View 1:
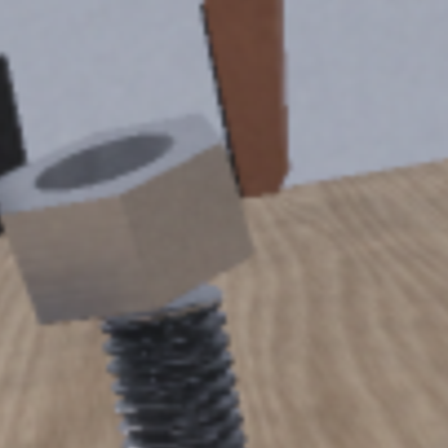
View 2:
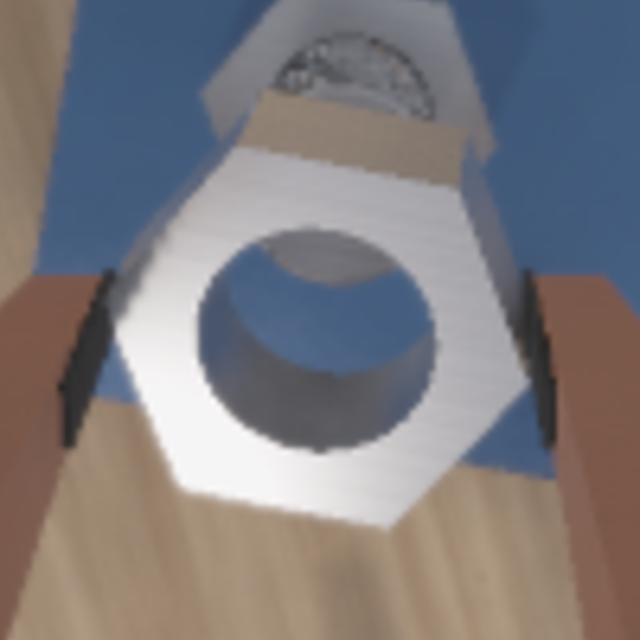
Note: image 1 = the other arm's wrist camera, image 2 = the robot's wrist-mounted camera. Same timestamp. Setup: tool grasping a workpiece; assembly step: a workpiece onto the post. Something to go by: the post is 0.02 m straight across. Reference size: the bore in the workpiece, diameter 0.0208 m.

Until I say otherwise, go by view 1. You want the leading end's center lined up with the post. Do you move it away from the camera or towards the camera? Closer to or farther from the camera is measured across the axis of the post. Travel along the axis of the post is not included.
Away
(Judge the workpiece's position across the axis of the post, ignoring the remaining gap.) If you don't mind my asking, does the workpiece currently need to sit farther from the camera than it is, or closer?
farther
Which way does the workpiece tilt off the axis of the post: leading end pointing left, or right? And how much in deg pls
Right, 7.5°
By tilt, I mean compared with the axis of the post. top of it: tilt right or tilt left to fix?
right
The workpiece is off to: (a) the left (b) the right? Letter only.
a
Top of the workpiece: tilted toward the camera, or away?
Toward
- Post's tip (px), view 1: (158, 298)
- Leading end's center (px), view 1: (139, 271)
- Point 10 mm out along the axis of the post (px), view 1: (147, 233)
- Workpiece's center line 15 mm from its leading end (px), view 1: (108, 175)
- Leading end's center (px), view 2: (336, 270)
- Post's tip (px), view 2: (339, 186)
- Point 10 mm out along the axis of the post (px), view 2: (336, 202)
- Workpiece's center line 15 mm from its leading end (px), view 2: (317, 333)
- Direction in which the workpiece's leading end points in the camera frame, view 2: [0.08, -0.35, 0.93]
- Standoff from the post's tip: 6 mm
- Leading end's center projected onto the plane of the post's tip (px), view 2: (337, 259)
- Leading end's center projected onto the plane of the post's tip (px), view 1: (146, 309)
